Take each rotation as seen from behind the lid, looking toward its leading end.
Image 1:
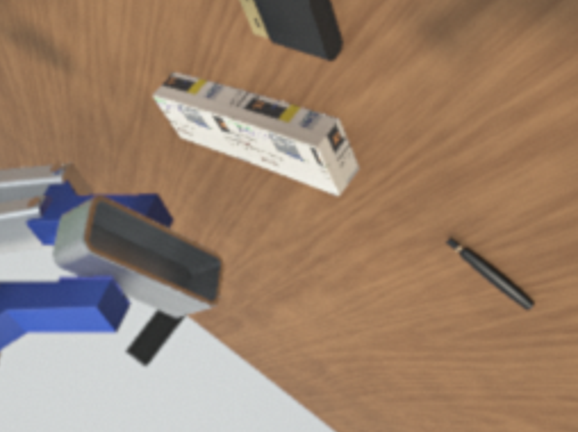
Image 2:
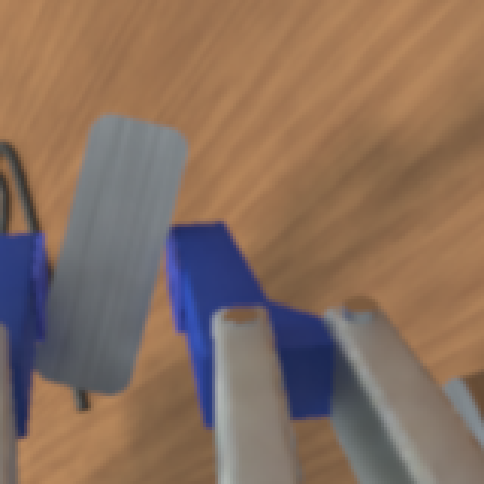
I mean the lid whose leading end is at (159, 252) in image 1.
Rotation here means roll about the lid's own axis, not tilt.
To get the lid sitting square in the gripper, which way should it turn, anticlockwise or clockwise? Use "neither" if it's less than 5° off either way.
Anticlockwise
